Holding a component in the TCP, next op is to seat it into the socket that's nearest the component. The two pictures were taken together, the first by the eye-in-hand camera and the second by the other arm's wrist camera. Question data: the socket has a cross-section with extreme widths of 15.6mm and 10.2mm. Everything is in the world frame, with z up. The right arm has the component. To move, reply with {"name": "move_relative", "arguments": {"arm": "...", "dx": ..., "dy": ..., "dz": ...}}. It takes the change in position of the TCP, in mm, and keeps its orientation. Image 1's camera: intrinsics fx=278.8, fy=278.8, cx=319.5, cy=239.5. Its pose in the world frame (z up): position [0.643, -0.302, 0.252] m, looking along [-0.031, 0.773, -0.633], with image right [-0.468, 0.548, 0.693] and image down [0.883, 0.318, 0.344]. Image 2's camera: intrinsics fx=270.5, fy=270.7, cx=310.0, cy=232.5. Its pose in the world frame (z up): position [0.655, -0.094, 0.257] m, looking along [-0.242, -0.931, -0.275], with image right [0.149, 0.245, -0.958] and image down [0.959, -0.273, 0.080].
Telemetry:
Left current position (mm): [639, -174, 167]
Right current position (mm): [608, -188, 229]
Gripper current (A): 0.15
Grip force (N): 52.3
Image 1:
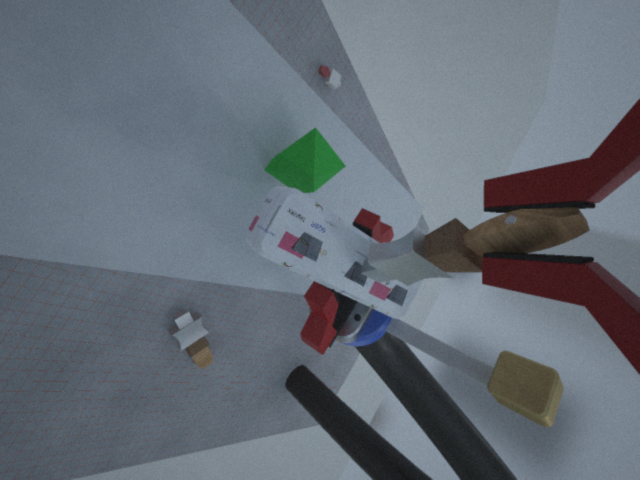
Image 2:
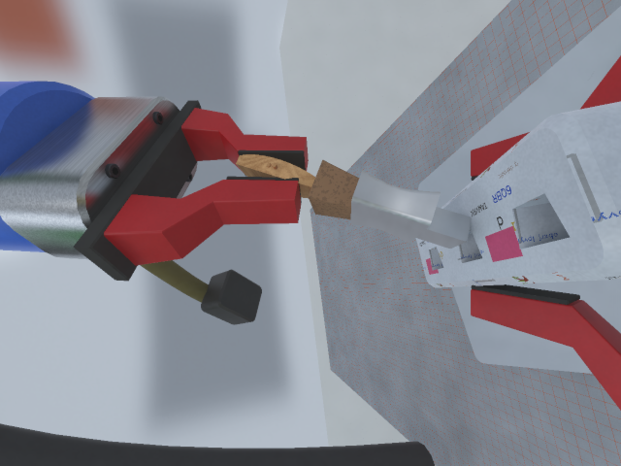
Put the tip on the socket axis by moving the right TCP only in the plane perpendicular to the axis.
{"name": "move_relative", "arguments": {"arm": "right", "dx": 4, "dy": -4, "dz": -1}}

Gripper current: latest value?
0.15 A

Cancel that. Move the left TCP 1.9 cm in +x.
{"name": "move_relative", "arguments": {"arm": "left", "dx": 19, "dy": 0, "dz": 0}}
